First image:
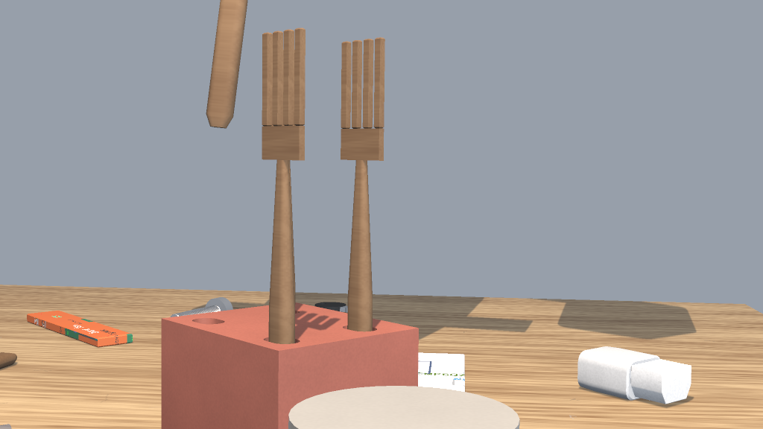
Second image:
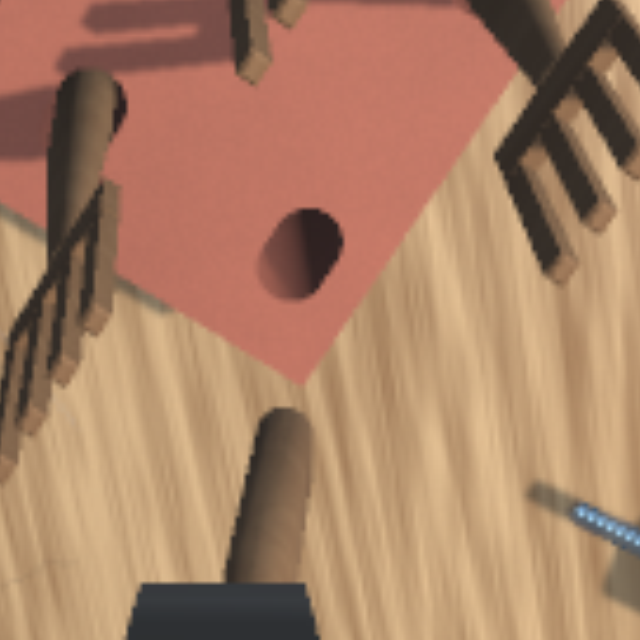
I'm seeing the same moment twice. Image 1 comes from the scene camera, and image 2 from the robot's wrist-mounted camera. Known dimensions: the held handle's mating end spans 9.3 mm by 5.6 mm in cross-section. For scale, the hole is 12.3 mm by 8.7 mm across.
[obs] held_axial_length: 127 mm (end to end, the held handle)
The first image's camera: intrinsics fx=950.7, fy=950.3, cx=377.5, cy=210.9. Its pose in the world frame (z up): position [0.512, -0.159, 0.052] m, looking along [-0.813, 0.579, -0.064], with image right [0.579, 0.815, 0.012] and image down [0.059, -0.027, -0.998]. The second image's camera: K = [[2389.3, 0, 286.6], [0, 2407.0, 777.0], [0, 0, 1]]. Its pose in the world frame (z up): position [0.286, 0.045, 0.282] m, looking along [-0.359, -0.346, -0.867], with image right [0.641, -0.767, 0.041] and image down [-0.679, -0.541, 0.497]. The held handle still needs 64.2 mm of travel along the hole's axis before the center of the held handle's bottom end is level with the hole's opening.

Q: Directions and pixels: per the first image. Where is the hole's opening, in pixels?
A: (208, 321)
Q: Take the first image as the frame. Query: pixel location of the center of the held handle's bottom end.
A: (218, 127)
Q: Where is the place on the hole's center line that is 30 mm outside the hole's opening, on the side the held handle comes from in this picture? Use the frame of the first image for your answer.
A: (208, 231)
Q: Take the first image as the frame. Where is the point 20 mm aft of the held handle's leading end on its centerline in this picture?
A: (225, 67)
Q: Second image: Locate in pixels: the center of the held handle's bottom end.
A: (286, 441)
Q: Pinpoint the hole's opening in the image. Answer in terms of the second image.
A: (299, 255)
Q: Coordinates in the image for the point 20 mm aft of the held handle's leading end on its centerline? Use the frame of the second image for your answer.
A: (275, 505)
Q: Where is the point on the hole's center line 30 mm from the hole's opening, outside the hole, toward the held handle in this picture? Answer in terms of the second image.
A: (311, 338)
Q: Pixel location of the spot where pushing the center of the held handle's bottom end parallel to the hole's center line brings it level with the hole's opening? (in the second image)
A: (265, 243)
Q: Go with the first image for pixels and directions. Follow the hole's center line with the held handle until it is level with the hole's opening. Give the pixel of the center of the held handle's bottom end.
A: (217, 319)
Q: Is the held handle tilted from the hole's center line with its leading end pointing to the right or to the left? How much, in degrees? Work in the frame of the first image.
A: 7° left
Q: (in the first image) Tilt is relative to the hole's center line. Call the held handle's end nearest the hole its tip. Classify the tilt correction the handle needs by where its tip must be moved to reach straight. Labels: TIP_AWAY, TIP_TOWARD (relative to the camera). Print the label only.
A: TIP_AWAY
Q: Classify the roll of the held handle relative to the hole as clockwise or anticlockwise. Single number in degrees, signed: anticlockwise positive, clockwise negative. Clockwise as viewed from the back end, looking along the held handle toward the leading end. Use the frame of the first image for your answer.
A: 34
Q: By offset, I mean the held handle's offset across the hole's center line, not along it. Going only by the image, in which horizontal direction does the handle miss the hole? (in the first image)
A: Rightward
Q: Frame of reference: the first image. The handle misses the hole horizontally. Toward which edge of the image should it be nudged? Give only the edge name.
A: left
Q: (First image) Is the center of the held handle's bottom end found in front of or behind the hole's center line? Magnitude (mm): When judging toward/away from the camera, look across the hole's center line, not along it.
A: 3.2 mm behind
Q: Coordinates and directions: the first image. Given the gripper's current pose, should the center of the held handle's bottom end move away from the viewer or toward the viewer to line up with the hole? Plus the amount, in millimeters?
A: 3.2 mm toward
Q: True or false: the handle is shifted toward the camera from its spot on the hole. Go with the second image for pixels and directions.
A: True
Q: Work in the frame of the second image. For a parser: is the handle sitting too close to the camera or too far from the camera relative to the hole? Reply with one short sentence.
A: It is too close to the camera.
